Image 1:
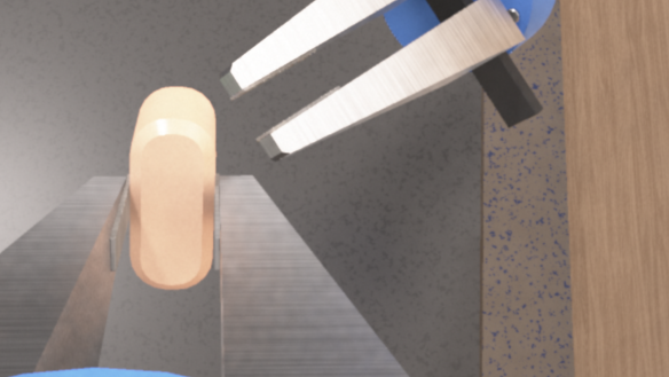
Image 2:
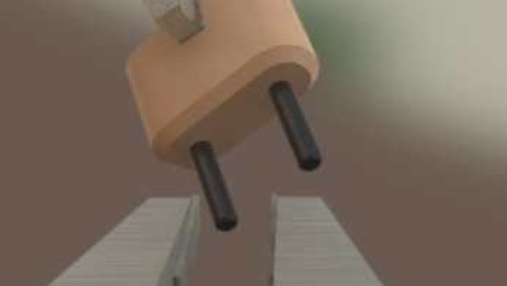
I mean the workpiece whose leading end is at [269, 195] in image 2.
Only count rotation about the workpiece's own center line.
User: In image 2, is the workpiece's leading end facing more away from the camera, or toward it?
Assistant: toward
